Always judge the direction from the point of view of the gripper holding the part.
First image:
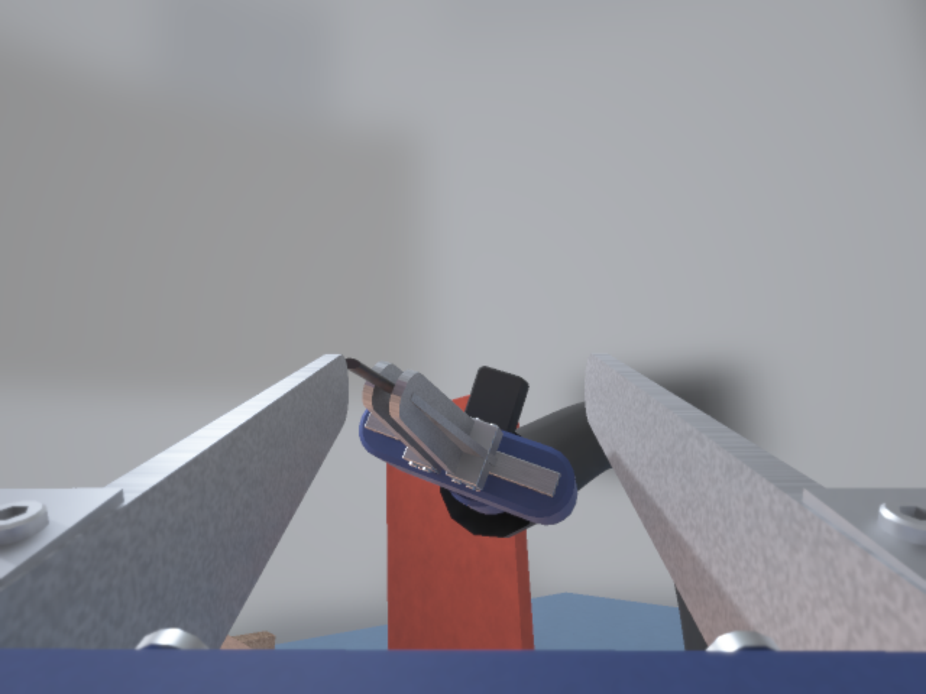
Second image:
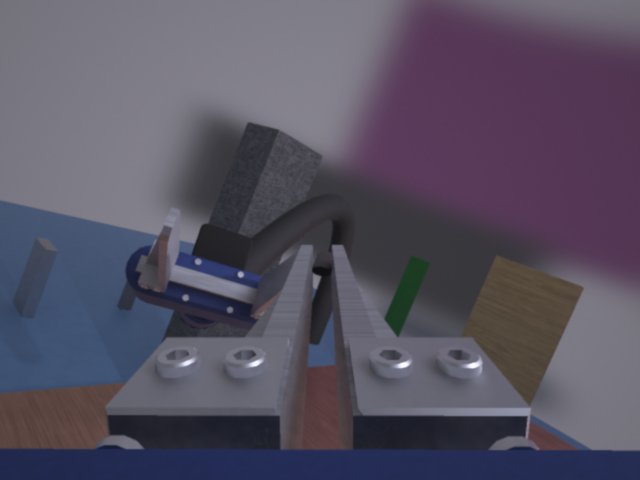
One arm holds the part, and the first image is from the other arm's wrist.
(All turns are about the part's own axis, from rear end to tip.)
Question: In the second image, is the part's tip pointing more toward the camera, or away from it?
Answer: Away

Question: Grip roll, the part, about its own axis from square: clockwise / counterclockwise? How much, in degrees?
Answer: 10° clockwise
